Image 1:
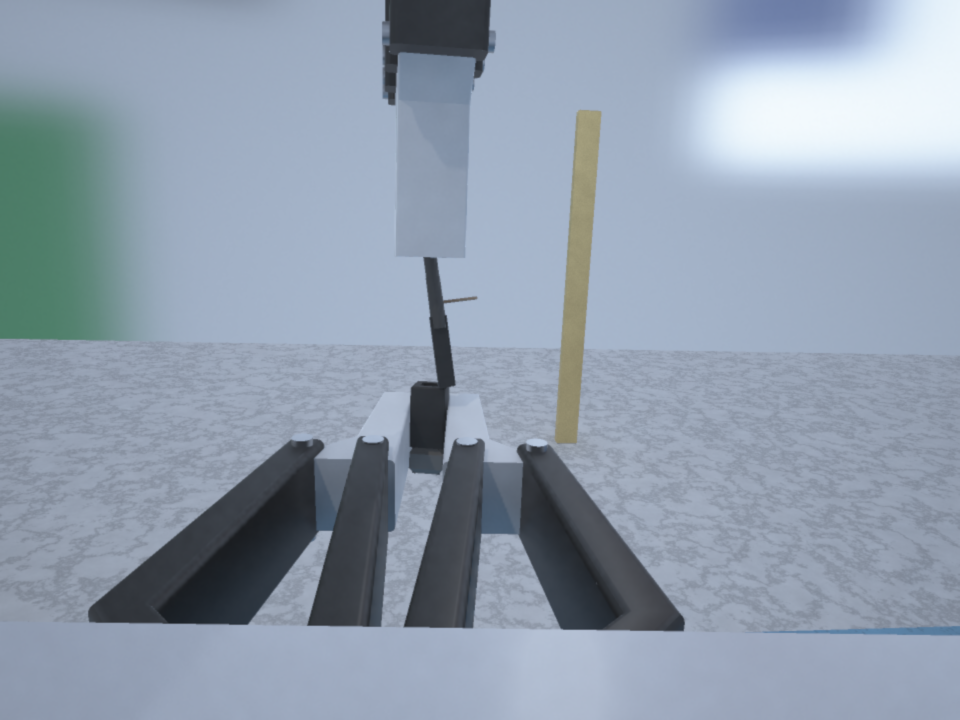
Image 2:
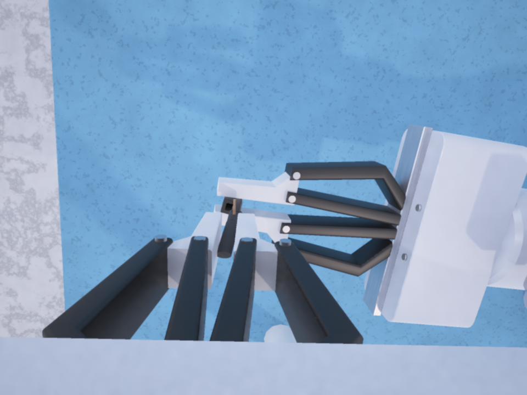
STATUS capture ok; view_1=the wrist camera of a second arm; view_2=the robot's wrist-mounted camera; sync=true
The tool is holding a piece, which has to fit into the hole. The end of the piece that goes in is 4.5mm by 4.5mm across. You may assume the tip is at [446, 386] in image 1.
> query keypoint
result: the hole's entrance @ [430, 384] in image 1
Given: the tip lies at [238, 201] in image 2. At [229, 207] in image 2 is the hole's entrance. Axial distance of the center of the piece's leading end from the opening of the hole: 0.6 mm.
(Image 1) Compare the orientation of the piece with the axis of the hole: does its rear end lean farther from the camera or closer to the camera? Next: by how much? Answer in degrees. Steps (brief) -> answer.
If it were straight, the piece would be seen about 79° from end-on
It's seen about 83° from end-on
Its rear end leans 83 - 79 = 4° farther from the camera, so its tip points closer to the camera
So: 4° farther

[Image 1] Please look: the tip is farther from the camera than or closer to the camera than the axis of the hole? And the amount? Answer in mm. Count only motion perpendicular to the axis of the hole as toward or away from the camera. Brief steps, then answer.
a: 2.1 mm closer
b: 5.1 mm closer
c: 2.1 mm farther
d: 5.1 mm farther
Image 1: tip at [446, 386], hole at [430, 384]
Image 2: tip at [238, 201], hole at [229, 207]
Let g be the gap along the axis, d the offset away from image 1's camera, and s the offset to the right in image 1
s ≈ 4.3 mm
In image 1 it looks -0.4 mm out along the axis: 0.98 g + 0.19 d = -0.4
In image 2 it looks 4.7 mm across the axis (right is positive): -1.0 d - 0.09 s = 4.7
Solving: g = 0.6 mm, d = -5.1 mm
So: b

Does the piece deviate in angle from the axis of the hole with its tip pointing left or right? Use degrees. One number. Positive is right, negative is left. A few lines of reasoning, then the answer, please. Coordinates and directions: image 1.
Tip at [446, 386]
30 mm back along its center line: [431, 271]
If it were straight, that would be at [450, 270]
The difference has a component of 18.9 px left
At about 3.93 px/mm, that's 18.9 / 3.93 = 4.8 mm
Its rear end leans asin(4.8 / 30) = 9° that way, so its tip points right
So: 9

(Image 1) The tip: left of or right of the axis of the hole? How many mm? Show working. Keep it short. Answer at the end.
Tip at [446, 386], hole at [430, 384]
Gap along the axis ≈ 0.6 mm
Pushed straight in, it lands at [446, 388]
Its miss has a component of 16.5 px right
Scale that way ≈ 3.79 px/mm
Offset = 16.5 / 3.79 = 4.4 mm
So: 4.4 mm right
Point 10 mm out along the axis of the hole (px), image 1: [431, 347]
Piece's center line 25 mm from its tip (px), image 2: [233, 220]
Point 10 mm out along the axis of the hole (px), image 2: [228, 211]
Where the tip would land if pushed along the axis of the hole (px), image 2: [238, 201]
